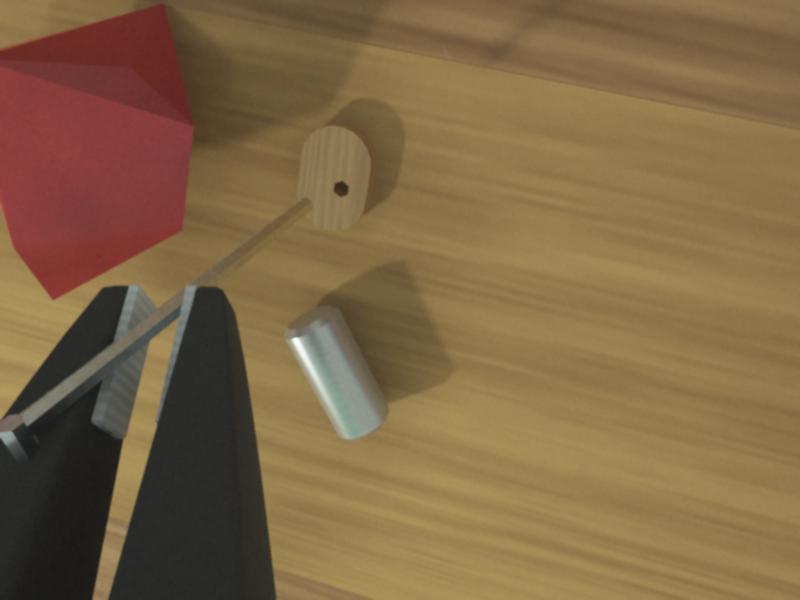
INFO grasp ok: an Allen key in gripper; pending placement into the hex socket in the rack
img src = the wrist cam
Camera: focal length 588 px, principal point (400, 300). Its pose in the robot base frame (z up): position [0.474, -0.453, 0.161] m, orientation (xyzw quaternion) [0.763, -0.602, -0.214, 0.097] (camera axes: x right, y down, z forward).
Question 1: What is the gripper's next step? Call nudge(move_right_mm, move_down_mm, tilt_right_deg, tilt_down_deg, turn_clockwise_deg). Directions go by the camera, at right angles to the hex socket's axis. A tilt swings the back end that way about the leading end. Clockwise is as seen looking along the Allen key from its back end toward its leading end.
nudge(1.7, 1.7, 13, -11, 11)

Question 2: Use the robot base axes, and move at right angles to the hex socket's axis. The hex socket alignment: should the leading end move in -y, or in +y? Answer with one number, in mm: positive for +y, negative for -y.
-2

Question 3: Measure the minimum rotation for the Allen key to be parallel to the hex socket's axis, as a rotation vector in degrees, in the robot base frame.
[11, 13, 0]

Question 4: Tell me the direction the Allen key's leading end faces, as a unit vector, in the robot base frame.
[0.23, -0.19, -0.95]

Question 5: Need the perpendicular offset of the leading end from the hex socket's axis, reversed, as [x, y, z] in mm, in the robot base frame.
[-1.4, -1.9, 0.0]
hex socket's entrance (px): (341, 189)
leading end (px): (307, 203)
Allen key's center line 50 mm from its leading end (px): (159, 319)
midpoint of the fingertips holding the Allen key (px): (172, 296)
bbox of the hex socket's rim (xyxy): [333, 181, 348, 197]
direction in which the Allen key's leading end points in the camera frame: [0.42, -0.54, 0.73]
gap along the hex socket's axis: 22 mm
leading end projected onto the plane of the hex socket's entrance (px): (335, 182)
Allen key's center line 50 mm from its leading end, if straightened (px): (203, 280)
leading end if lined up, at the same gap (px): (314, 210)
